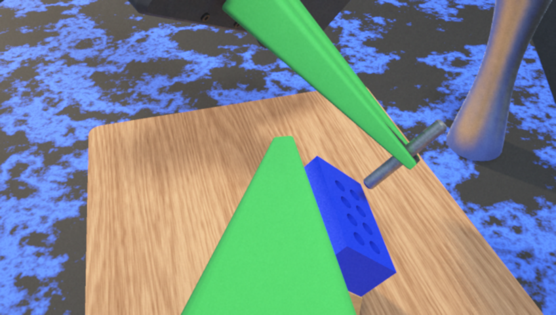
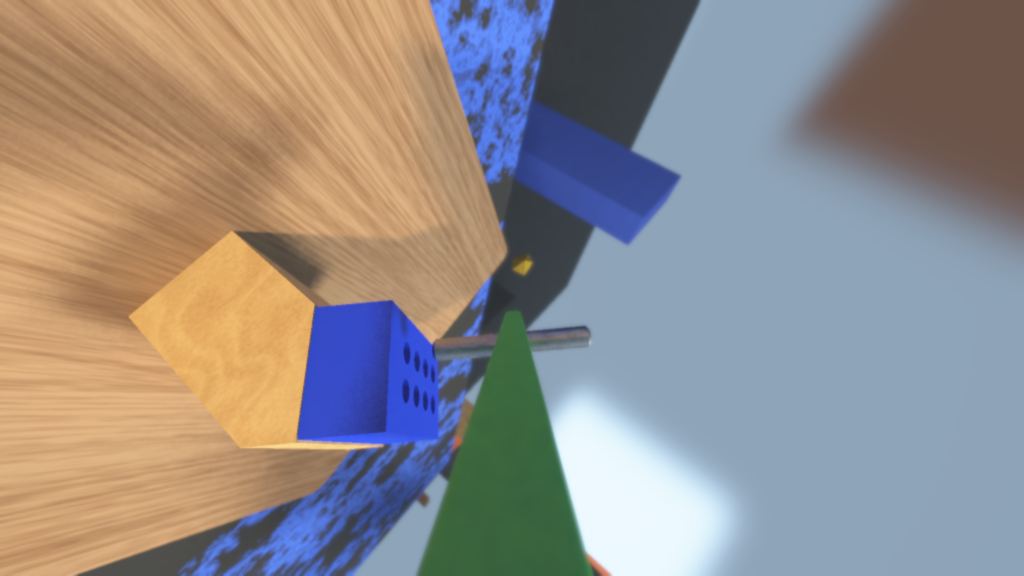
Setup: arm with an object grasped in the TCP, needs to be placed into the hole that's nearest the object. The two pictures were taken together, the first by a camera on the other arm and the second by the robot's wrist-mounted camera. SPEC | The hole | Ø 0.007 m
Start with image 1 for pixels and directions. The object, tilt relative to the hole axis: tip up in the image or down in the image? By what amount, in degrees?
0.0 deg

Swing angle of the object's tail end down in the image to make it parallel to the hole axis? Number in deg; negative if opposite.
0.0
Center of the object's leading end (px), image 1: [366, 185]
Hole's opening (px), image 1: [354, 195]
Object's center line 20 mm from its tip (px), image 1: [397, 160]
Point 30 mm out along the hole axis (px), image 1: [400, 158]
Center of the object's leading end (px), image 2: [433, 350]
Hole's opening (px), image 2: [407, 353]
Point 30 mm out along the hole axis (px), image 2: [505, 343]
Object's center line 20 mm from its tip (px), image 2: [499, 344]
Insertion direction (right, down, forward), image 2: [-1.00, 0.10, 0.02]
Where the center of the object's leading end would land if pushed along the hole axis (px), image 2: [407, 353]
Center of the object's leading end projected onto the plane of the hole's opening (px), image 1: [354, 195]
